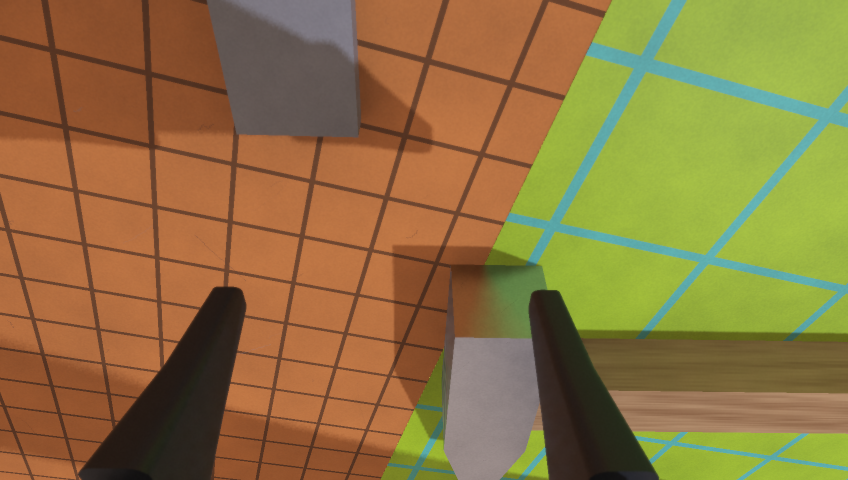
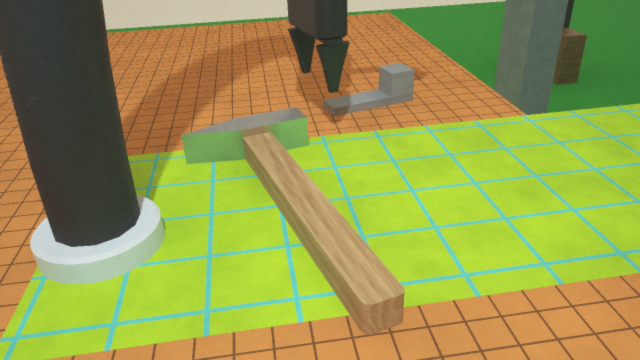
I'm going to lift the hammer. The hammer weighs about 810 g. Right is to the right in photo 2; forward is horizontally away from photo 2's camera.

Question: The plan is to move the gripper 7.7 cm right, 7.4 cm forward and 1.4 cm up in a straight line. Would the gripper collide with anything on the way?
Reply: No.
